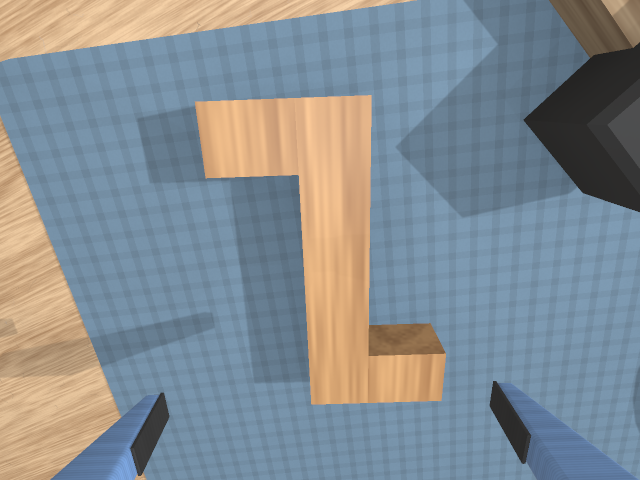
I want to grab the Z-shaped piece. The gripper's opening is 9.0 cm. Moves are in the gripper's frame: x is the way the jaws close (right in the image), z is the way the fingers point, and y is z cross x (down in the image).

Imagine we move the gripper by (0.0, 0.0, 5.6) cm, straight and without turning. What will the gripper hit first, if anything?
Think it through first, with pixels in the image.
Path of the gripper's tip: (328, 398) to (325, 299)
Height above the table: 7.9 cm to 2.4 cm
Nothing is in the way.
Answer: Nothing

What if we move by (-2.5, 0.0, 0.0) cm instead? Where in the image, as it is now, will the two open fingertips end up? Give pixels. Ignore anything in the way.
(78, 407) and (400, 396)

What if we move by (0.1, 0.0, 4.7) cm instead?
(214, 315) and (441, 306)

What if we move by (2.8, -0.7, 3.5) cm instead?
(278, 314) and (529, 305)

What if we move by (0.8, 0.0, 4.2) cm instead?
(230, 320) and (464, 312)

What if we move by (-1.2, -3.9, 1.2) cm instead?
(114, 262) and (445, 249)

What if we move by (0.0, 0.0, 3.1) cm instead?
(200, 338) and (452, 329)

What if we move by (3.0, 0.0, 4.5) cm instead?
(286, 315) and (517, 306)
